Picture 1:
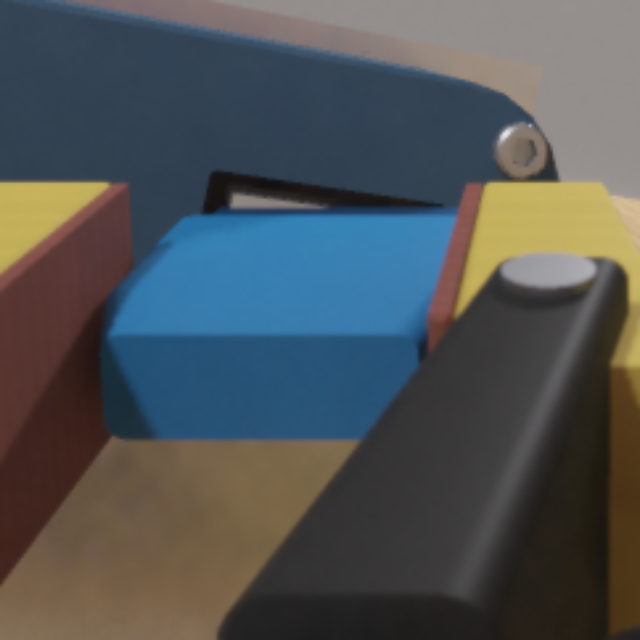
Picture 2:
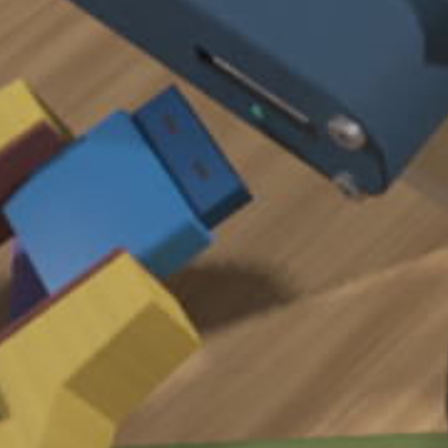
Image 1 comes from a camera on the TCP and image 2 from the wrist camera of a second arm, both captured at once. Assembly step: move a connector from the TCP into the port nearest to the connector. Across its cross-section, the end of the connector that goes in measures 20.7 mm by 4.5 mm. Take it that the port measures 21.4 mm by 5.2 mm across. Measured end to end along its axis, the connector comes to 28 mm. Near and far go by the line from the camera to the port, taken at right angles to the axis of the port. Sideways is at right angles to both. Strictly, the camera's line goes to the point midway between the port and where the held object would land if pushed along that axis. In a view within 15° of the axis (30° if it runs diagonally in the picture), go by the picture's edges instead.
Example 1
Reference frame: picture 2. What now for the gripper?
Swing the connector's tail end 12.0 deg right and 18.5 deg to the near side, pivoting on its leading end. Turn it 13.3 deg clockwise, as seen from its tail end. Then guide it straight in.
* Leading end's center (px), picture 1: [345, 232]
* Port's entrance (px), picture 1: [327, 216]
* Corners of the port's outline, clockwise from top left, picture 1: [210, 169], [447, 205], [436, 260], [198, 228]
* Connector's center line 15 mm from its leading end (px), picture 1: [306, 304]
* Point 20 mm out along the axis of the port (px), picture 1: [370, 263]
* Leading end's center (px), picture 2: [213, 139]
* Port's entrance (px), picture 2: [256, 92]
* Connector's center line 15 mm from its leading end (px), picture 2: [120, 207]
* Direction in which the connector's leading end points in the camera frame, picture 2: [0.80, -0.59, 0.12]
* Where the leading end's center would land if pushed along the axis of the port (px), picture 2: [256, 92]
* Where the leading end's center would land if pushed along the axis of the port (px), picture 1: [327, 213]
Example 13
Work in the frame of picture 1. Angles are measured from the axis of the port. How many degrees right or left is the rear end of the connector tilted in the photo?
20.3° left.
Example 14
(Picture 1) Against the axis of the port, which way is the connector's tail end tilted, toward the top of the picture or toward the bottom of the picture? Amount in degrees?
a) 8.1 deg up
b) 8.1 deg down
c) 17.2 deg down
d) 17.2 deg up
b
